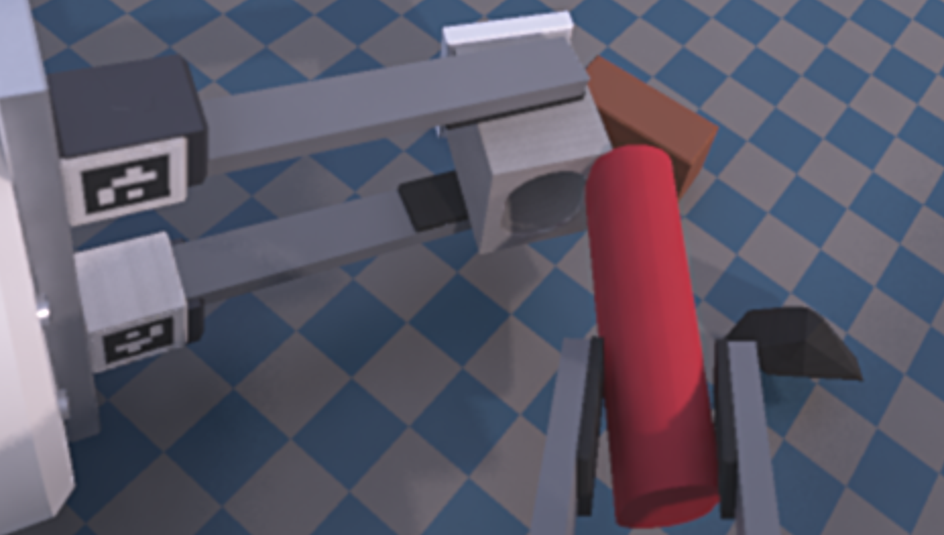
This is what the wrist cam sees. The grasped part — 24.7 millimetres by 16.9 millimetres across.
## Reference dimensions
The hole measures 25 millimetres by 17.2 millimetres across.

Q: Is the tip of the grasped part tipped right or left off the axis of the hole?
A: Right
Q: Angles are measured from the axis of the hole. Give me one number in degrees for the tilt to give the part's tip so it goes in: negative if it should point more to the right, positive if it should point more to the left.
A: +12°
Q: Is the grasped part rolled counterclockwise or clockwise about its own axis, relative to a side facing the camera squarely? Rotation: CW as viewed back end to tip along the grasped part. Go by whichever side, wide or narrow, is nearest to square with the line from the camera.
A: Clockwise
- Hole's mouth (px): (544, 204)
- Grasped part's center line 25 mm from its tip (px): (641, 286)
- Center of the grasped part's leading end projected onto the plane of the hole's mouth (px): (623, 169)
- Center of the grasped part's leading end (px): (627, 178)
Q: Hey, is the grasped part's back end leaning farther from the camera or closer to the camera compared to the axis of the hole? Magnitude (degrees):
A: 5° closer
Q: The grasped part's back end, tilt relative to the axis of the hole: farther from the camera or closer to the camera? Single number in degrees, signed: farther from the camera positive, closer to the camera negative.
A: -5
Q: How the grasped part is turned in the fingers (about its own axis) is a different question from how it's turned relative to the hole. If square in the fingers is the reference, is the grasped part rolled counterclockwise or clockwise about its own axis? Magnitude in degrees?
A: 13° clockwise
